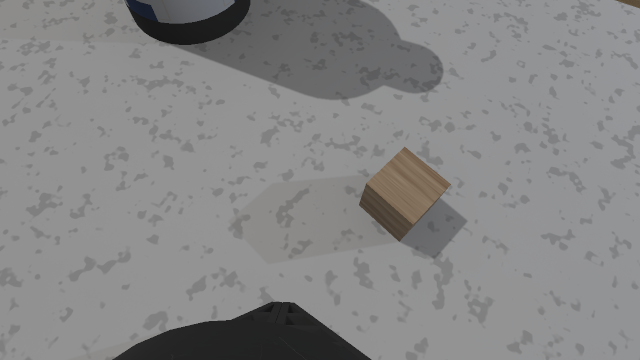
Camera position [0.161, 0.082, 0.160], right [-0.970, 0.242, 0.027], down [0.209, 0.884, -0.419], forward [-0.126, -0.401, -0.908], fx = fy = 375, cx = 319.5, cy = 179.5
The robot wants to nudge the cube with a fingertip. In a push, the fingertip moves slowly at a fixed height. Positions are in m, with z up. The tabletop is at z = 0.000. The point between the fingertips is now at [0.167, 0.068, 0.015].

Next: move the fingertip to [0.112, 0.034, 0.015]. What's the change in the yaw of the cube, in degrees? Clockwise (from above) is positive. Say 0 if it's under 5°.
0

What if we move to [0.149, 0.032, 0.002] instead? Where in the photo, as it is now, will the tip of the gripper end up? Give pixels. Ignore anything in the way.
[308, 222]

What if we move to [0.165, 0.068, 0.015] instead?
[288, 313]

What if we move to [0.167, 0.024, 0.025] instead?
[257, 196]
